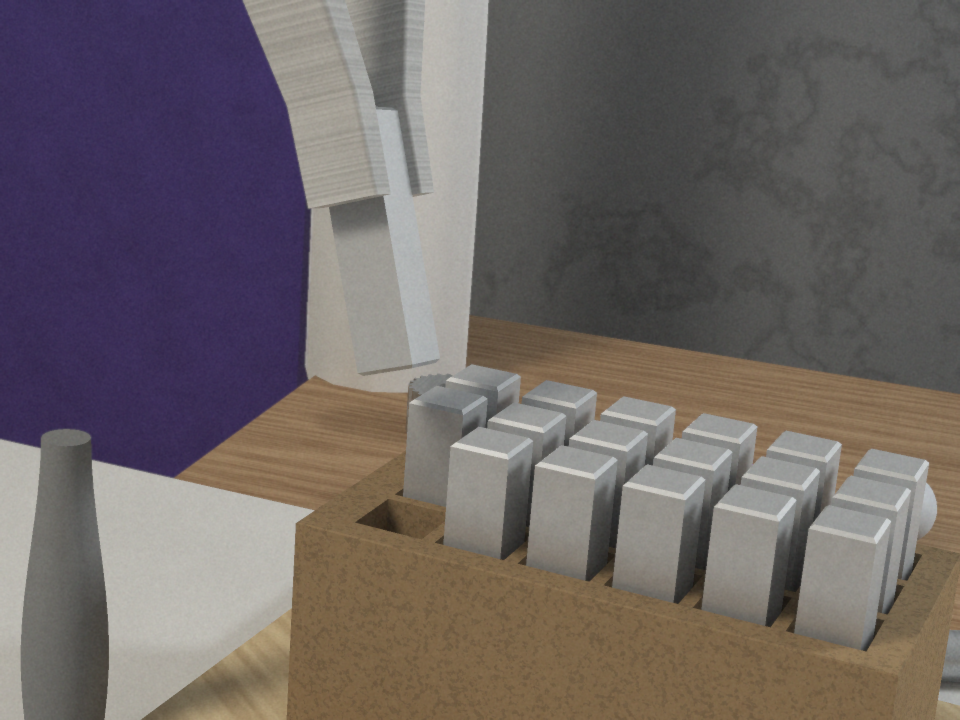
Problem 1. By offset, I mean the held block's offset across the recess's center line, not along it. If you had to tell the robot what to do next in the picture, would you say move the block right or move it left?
I'd say move it right.

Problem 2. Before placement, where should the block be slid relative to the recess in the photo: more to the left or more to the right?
It should be slid more to the right.

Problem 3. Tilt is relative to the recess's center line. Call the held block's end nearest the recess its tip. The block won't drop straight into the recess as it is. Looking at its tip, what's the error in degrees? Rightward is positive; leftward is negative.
+13.5°

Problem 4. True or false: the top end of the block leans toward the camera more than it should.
False

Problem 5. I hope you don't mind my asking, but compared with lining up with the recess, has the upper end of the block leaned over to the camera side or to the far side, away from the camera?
Far side

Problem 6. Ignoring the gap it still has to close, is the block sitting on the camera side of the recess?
No

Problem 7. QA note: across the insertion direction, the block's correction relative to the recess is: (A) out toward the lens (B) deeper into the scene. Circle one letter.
A

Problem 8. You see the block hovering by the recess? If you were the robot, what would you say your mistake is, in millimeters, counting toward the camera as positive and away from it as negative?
-1.8 mm
